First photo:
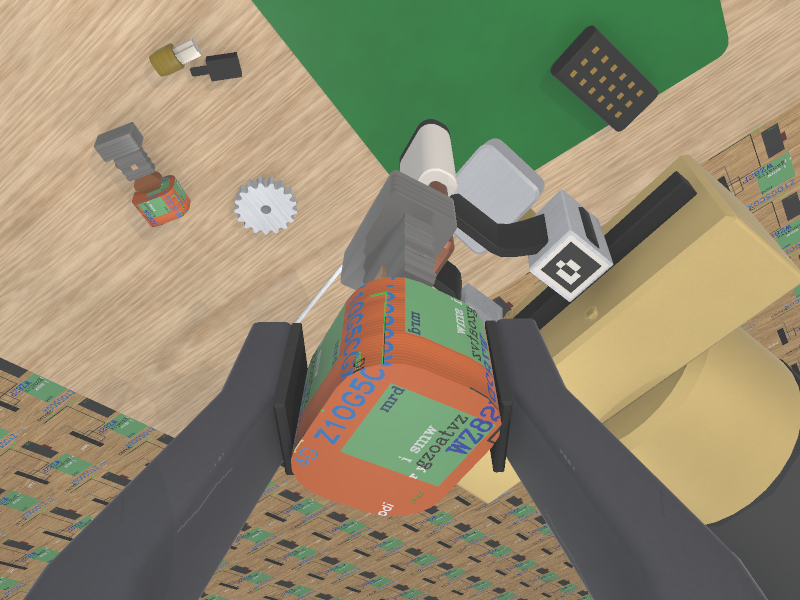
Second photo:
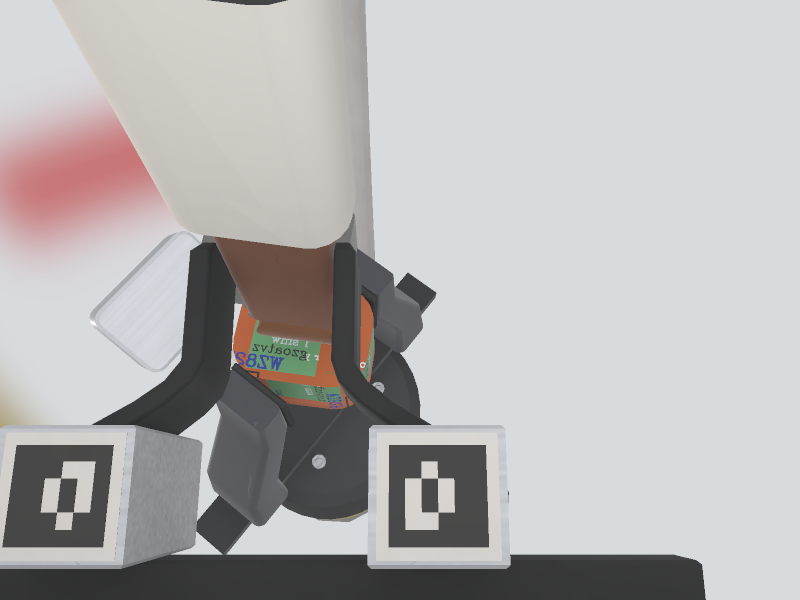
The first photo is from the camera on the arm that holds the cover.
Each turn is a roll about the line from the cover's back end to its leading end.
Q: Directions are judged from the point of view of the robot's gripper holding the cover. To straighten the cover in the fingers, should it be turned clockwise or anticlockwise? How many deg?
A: Anticlockwise, 29.6°
